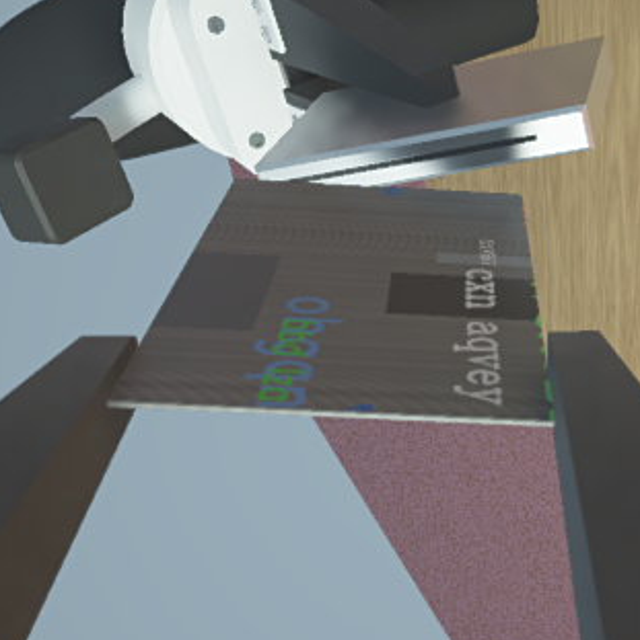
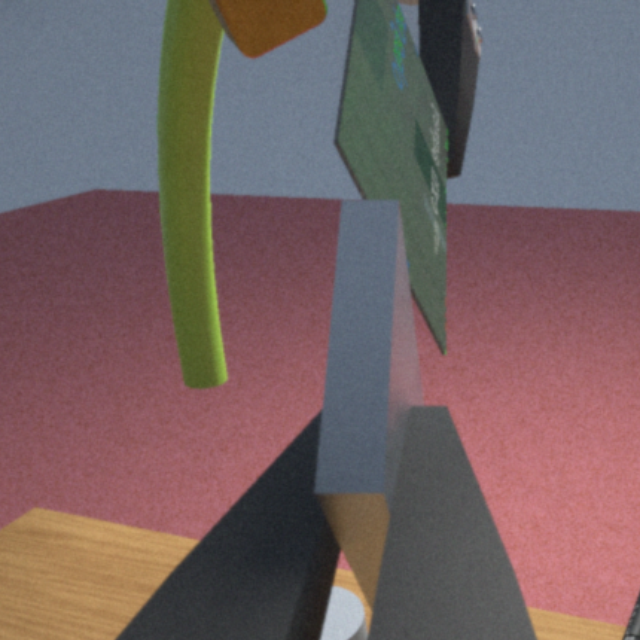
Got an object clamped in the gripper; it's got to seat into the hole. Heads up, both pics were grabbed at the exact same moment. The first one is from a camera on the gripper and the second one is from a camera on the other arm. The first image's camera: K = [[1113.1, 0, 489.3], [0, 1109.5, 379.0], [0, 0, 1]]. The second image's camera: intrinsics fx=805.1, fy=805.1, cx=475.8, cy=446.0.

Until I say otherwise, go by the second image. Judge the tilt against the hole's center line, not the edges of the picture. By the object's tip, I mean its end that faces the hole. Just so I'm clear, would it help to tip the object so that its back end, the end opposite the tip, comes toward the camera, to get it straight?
Yes
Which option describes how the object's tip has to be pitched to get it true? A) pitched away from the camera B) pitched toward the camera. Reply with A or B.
A
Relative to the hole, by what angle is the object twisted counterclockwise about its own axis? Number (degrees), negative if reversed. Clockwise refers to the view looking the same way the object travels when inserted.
-17
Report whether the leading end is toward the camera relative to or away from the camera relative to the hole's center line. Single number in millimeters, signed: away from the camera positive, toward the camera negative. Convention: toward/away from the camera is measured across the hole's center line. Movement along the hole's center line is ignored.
-3.0
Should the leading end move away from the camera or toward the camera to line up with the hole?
Away
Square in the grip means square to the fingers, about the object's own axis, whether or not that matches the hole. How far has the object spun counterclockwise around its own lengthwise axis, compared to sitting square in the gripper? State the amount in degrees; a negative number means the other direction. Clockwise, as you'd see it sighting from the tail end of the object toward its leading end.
-4
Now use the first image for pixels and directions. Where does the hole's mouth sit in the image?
(401, 161)
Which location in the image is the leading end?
(379, 188)
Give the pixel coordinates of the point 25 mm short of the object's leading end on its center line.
(369, 235)
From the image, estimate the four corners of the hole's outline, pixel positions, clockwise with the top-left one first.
(277, 181), (531, 134), (533, 141), (280, 187)
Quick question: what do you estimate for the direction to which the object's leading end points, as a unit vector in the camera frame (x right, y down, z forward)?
[-0.02, -0.47, 0.88]
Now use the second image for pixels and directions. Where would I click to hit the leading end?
(397, 263)
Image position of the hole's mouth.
(389, 310)
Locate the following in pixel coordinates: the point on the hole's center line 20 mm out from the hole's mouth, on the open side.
(393, 227)
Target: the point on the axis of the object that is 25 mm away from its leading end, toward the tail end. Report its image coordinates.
(401, 183)
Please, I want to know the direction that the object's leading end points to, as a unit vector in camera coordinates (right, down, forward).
[0.02, 0.80, -0.59]
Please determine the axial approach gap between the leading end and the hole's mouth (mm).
8.8 mm
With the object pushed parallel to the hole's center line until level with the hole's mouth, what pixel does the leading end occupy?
(395, 301)
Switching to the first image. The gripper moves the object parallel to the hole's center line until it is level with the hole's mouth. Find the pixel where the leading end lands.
(390, 171)
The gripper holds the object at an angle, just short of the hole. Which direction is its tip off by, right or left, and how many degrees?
Left, 11 degrees
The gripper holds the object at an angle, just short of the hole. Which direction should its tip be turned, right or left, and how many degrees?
Right, 11 degrees
